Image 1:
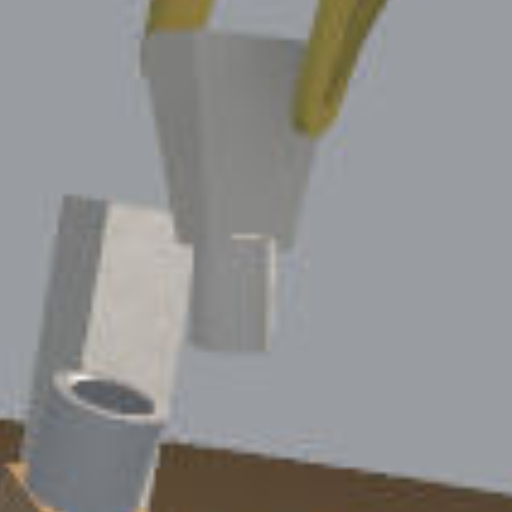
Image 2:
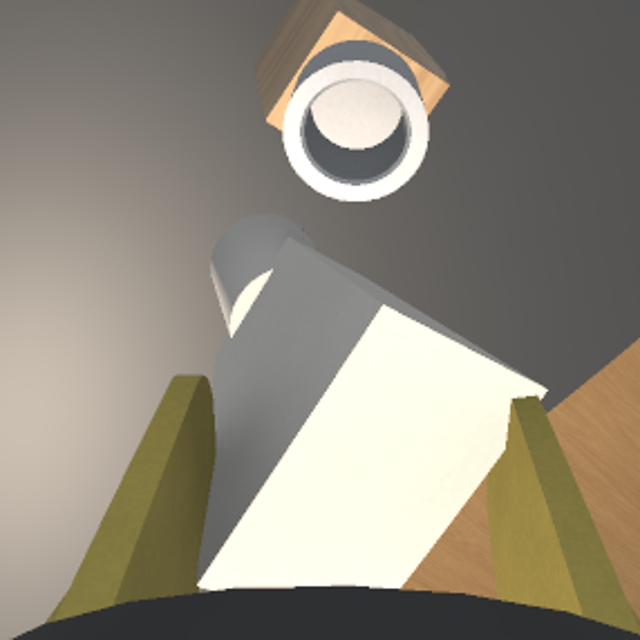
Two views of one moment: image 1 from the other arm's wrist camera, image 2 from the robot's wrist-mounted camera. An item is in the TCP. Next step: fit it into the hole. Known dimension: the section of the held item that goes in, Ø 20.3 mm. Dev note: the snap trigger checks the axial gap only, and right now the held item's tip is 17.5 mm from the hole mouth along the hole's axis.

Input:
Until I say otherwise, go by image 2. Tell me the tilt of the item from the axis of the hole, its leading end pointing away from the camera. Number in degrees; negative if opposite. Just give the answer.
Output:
4
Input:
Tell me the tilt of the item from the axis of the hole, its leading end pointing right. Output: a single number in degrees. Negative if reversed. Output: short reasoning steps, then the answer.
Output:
Leading end at (262, 262)
50 mm back along its center line: (322, 388)
If it were straight, that would be at (226, 399)
The difference has a component of 93.0 px right
At about 7.04 px/mm, that's 93.0 / 7.04 = 13.2 mm
Its tail end leans asin(13.2 / 50) = 15° that way, so its leading end points left
Answer: -15
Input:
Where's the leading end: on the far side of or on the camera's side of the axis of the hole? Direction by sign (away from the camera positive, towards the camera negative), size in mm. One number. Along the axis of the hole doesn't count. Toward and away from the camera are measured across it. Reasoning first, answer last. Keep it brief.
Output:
Image 2: leading end at (262, 262), hole at (355, 132)
Image 1: leading end at (229, 346), hole at (111, 395)
Let g be the gap along the axis, d the offset away from image 2's camera, and s the offset to the right in image 2
s ≈ -13.5 mm
In image 2 it looks 25.4 mm out along the axis: 0.25 g + 0.96 d + 0.14 s = 25.4
In image 1 it looks 20.4 mm out along the axis: 0.94 g + 0.27 d + 0.19 s = 20.4
Solving: g = 17.6 mm, d = 23.8 mm
Answer: 23.8
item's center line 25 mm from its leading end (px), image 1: (234, 245)
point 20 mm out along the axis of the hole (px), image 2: (354, 160)
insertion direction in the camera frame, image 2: [0.00, -0.40, 0.91]
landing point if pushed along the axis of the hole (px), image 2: (271, 229)
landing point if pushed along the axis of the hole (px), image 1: (208, 410)
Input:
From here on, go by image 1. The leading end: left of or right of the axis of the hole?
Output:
right
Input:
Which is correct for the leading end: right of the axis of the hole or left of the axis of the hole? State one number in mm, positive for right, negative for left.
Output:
24.2
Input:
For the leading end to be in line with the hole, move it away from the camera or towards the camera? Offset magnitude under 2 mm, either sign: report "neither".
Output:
towards
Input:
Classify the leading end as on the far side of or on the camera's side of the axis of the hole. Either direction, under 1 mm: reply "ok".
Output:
far side
